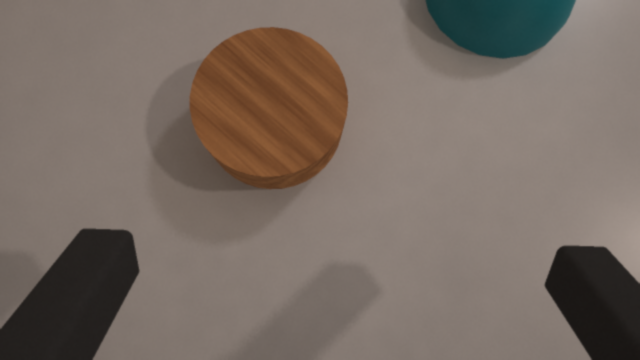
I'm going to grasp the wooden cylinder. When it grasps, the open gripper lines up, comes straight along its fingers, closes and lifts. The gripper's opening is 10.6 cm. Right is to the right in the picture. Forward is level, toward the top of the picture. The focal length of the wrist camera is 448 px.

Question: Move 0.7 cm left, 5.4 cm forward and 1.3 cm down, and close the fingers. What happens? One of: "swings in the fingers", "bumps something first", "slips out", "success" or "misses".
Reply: misses

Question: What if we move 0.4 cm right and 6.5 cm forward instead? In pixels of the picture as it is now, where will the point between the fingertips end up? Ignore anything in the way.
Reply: [358, 28]

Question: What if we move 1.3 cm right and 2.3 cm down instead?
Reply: [381, 261]
